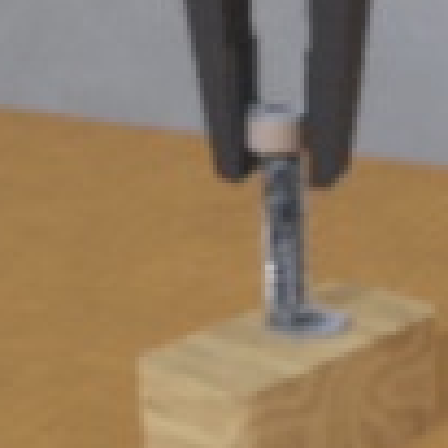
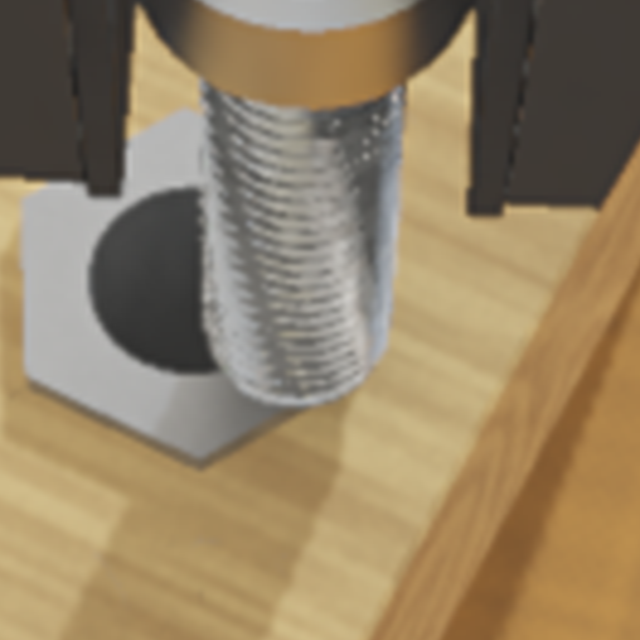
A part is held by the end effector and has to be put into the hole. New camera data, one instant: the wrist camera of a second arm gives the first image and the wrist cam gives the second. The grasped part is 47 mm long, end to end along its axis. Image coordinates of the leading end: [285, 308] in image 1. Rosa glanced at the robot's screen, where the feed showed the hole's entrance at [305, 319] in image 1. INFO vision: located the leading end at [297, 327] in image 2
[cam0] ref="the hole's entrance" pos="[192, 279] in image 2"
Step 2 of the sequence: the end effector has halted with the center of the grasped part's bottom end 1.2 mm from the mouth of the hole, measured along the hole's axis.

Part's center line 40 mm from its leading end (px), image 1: [281, 139]
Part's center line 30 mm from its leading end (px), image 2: [304, 55]
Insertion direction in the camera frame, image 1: [0.00, 0.90, 0.44]
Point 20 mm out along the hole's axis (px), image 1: [304, 236]
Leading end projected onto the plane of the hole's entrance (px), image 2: [297, 336]
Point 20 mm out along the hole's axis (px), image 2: [186, 110]
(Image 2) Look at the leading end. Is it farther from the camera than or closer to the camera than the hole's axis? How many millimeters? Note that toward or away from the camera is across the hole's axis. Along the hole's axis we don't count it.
Closer, 3 mm
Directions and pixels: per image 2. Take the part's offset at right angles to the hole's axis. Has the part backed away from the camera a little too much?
No
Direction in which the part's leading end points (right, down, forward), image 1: [0.00, 0.89, 0.46]
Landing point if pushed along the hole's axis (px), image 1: [286, 312]
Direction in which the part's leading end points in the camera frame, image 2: [-0.01, 0.37, 0.93]
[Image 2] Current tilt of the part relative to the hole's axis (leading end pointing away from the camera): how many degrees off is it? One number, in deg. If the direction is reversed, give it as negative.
-1
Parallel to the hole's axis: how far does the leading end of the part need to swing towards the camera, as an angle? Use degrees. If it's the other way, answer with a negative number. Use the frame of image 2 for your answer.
-1
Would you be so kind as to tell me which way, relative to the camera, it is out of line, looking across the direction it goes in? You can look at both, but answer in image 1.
Away from the camera
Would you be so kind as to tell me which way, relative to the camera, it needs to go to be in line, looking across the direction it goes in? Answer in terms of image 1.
Toward the camera
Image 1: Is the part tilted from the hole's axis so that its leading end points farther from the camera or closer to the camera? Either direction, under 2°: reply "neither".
neither
